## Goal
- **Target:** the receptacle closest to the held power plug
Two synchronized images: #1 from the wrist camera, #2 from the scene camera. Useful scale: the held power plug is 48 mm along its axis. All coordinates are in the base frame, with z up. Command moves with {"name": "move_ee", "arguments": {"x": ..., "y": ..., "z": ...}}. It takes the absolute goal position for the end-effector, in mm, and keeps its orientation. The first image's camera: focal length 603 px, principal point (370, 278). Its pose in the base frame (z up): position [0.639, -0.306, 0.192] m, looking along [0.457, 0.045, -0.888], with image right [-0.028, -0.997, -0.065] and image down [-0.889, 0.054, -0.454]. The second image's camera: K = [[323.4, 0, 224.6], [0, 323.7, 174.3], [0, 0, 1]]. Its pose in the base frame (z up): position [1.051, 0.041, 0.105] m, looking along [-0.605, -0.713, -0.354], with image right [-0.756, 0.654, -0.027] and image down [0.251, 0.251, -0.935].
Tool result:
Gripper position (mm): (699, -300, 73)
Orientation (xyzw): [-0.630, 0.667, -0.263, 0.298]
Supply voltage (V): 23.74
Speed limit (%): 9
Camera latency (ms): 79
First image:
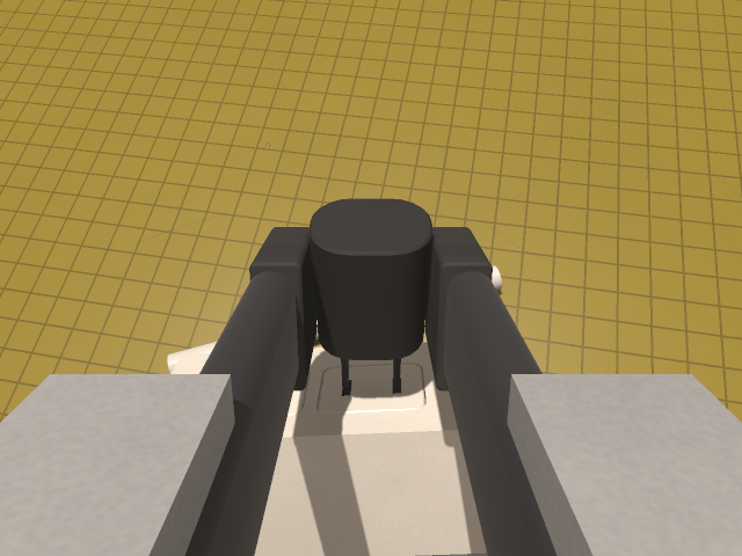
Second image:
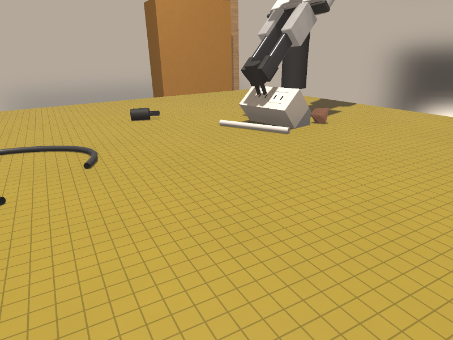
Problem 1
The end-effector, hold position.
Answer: {"name": "move_ee", "arguments": {"x": 699, "y": -300, "z": 73}}
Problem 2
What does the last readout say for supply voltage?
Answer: 23.74 V
